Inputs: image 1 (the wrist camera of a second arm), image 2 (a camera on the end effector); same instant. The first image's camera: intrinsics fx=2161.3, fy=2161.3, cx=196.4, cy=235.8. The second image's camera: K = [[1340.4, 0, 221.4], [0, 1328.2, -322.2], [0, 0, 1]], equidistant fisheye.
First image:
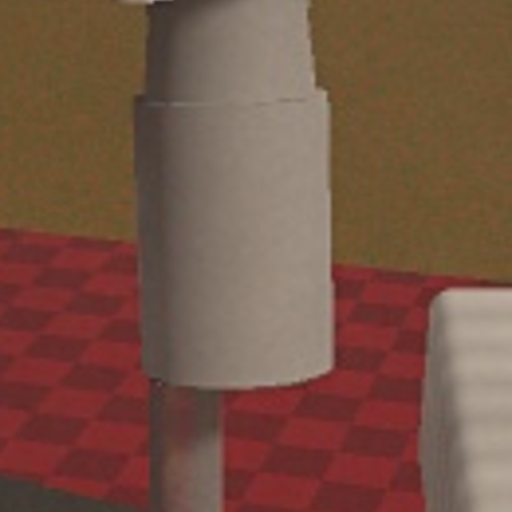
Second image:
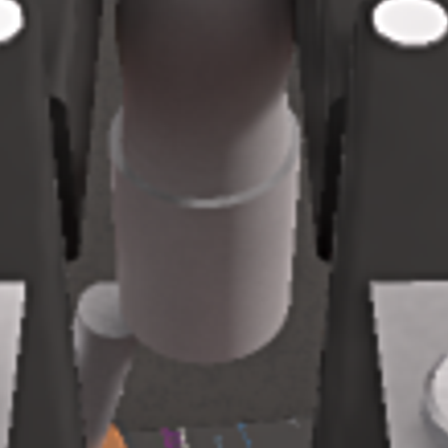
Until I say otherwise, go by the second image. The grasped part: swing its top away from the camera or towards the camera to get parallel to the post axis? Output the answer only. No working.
Towards
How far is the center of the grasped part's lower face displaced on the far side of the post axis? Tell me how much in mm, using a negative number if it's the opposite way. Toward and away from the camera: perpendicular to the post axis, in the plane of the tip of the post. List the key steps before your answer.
The second image: lower end at x=204, y=298, post at x=111, y=309
The first image: lower end at x=237, y=368, post at x=185, y=371
Let g be the gap along the axis, d the offset away from the second image's camera, and s the offset to the right in the second image
s ≈ 8.6 mm
In the second image it looks 3.6 mm out along the axis: 0.54 g + 0.84 d - 0.05 s = 3.6
In the first image it looks 0.2 mm out along the axis: 0.91 g + 0.12 d - 0.4 s = 0.2
Solving: g = 3.7 mm, d = 2.4 mm
So: +2.4
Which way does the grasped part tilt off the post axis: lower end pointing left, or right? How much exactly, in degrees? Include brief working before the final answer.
Lower end at x=204, y=298
30 mm back along its center line: x=205, y=95
If it were straight, that would be at x=270, y=116
The difference has a component of 69.2 px left
At about 11.53 px/mm, that's 69.2 / 11.53 = 6.0 mm
Its top leans asin(6.0 / 30) = 12° that way, so its lower end points right
So: 12 degrees right
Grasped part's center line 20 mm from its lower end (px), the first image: x=231, y=147
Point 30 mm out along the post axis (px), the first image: x=184, y=63
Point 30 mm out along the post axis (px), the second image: x=161, y=133
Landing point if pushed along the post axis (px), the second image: x=197, y=316
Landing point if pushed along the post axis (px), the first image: x=237, y=406
